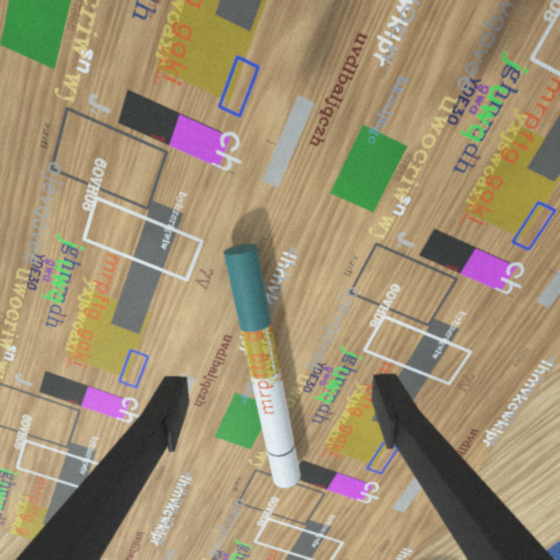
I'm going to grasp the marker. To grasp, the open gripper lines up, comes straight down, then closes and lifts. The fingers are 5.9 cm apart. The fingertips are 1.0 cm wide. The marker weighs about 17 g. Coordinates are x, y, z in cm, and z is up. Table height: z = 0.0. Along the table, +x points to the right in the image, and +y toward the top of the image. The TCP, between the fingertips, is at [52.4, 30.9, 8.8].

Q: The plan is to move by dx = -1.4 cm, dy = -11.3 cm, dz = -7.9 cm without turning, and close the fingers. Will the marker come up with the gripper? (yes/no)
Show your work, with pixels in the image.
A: Open fingertips: [204, 475] and [305, 473]
Their height above the table: 0.8 cm
Way in: clear.
The fingers overlap it by 0.8 cm from their tips.
Width at the pads: 1.5 cm
Once gripped, the pads press on it about 5° from head-on.
Weight: about 17 g
Center of mass: [265, 374], 6.8 cm horizontally from the middle of where it's gripped
The pads can hold that.
Answer: yes

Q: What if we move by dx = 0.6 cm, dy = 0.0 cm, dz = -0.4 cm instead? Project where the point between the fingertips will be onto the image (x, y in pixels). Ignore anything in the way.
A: [297, 381]

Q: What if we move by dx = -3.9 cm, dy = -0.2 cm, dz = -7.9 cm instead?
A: [201, 298]
